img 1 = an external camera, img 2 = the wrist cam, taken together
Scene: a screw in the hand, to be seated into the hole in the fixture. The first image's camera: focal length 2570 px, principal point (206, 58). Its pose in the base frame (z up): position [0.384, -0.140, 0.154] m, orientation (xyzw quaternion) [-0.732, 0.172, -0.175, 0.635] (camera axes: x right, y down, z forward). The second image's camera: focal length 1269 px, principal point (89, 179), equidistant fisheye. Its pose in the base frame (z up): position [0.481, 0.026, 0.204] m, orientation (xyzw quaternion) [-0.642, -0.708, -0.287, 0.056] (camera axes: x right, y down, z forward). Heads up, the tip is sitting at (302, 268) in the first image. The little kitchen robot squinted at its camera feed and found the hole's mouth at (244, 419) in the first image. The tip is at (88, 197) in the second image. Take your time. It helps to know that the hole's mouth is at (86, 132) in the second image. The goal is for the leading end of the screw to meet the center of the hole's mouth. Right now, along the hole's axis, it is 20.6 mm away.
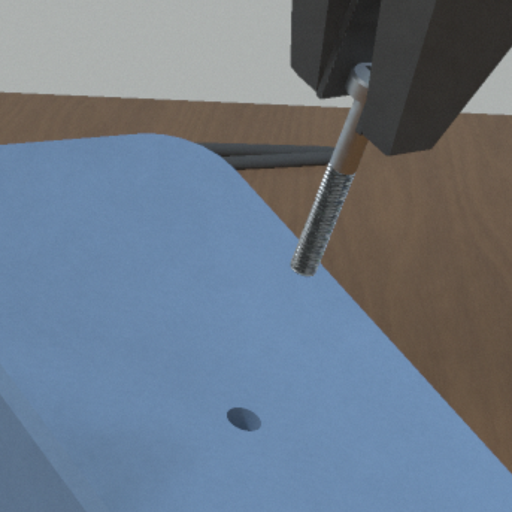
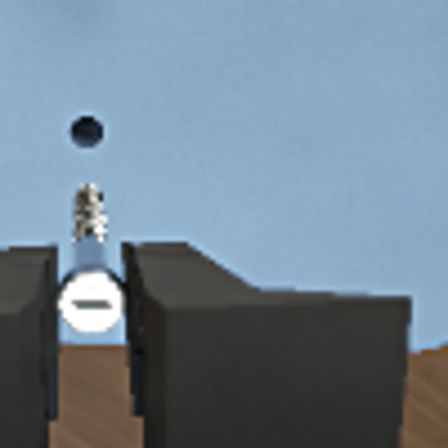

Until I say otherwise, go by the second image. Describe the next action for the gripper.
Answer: It's lined up and straight, so push it straight in.
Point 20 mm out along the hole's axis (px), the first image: (300, 273)
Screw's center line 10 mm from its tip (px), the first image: (333, 192)
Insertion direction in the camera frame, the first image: [-0.29, 0.84, 0.47]
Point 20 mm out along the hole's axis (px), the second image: (88, 194)
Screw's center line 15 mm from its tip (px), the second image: (90, 258)
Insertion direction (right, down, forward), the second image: [-0.01, -0.35, 0.93]
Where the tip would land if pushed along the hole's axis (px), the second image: (86, 132)
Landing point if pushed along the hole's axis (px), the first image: (244, 419)
